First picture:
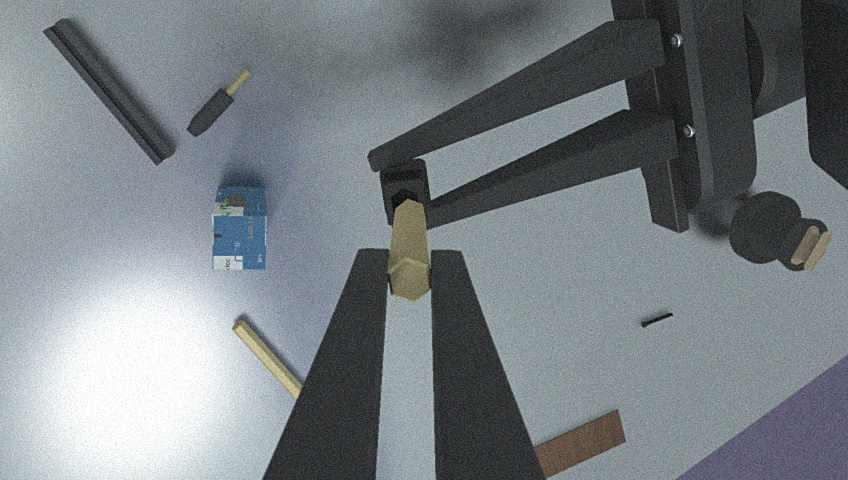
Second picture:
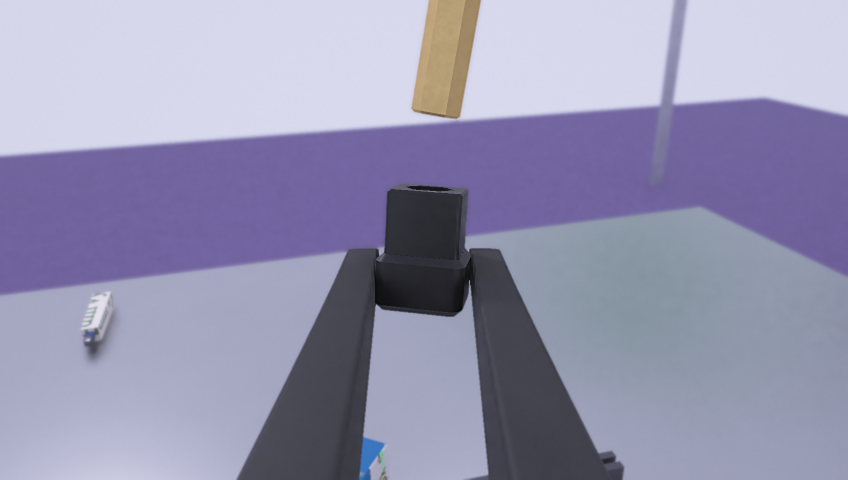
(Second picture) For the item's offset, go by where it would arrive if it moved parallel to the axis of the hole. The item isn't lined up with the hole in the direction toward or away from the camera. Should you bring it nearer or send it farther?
Farther
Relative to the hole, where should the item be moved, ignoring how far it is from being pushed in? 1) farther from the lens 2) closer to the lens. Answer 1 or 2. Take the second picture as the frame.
1
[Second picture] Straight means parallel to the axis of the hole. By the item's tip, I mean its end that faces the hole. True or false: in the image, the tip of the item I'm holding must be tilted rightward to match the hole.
True
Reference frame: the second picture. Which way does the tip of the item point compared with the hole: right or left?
Left
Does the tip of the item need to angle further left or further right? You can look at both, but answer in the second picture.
Further right
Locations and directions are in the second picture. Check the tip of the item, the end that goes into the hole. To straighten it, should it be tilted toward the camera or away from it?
Toward the camera
